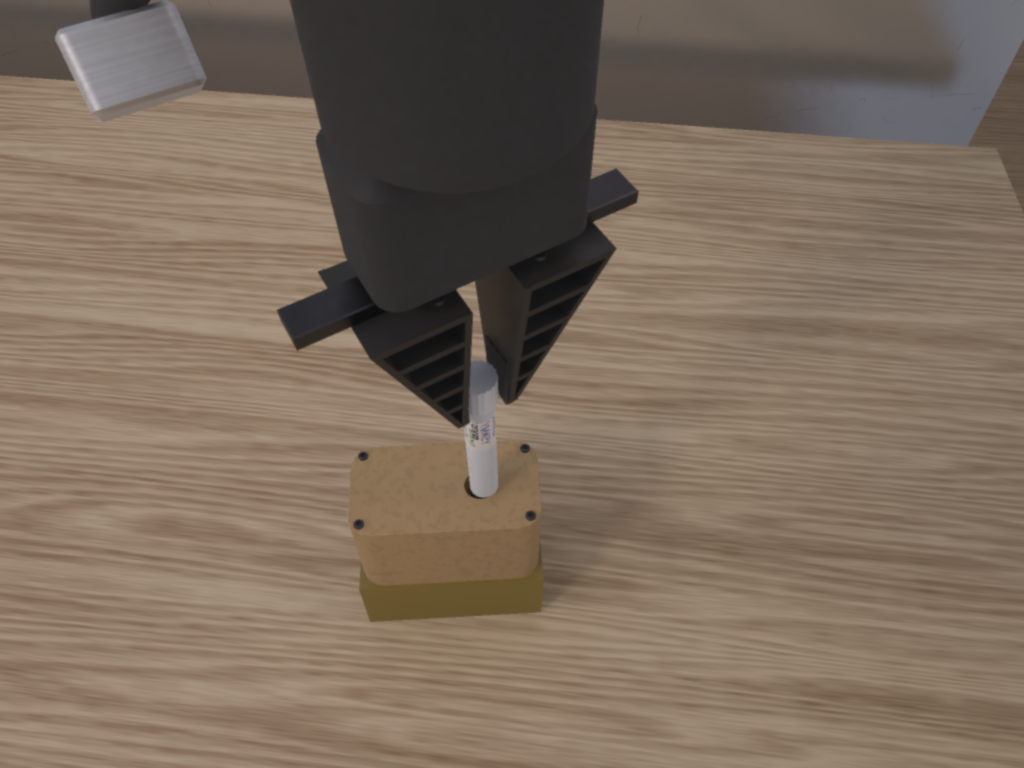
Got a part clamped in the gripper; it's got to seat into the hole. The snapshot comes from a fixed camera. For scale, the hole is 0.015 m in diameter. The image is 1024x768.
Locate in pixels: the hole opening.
(480, 484)
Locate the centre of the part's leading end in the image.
(484, 485)
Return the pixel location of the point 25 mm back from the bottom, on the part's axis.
(482, 459)
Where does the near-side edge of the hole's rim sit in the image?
(480, 499)
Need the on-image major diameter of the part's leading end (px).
25 px
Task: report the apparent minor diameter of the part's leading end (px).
22 px
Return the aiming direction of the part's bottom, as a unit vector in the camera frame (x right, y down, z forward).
[0.01, 0.57, 0.82]
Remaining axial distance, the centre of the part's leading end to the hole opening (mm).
1 mm
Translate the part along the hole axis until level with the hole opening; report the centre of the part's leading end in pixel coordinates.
(484, 487)
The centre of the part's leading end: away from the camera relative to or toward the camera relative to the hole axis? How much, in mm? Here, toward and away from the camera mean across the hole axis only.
Toward, 1 mm
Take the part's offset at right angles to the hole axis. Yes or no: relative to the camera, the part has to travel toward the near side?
No
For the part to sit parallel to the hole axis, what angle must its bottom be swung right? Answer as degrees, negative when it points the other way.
-1
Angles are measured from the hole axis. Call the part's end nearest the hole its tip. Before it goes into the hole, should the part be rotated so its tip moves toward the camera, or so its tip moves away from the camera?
It should be rotated so its tip moves toward the camera.
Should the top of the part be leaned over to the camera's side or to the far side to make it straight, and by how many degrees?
To the far side, 4 degrees.
